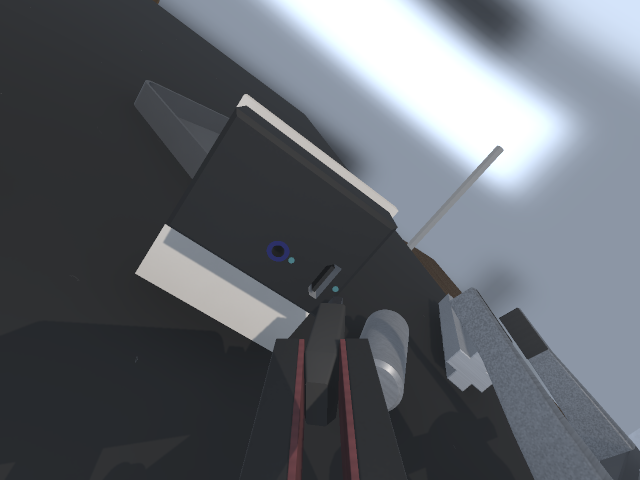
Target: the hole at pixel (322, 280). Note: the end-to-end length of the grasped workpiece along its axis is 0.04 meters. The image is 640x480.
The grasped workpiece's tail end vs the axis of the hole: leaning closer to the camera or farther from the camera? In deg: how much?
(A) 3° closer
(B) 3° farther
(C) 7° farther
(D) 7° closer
D
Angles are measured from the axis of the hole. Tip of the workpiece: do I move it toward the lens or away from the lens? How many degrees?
Toward the lens, 7°
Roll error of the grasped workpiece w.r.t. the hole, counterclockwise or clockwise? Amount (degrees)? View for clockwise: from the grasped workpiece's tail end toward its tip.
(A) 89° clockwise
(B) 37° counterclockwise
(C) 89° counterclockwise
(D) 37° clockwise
B
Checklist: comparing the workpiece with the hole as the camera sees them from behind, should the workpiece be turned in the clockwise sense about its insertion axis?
Yes
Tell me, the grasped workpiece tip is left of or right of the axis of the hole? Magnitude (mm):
Right, 3.5 mm
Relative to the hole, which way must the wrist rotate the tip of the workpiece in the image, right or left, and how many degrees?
Left, 8 degrees
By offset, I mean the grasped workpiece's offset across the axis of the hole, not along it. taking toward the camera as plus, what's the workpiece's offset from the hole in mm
-10.1 mm
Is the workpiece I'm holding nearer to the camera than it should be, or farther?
It's farther than it should be.
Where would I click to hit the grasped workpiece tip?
[335, 315]
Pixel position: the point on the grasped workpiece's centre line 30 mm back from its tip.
[322, 375]
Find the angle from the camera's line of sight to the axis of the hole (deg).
29°
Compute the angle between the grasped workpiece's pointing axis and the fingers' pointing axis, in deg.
10°
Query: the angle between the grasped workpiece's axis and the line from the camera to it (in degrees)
29°
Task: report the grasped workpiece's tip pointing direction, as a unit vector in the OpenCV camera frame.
[0.14, -0.28, 0.95]
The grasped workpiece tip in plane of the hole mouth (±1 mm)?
No
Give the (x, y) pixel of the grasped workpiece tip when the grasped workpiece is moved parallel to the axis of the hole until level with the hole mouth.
[334, 306]
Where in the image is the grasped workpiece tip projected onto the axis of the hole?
[323, 289]
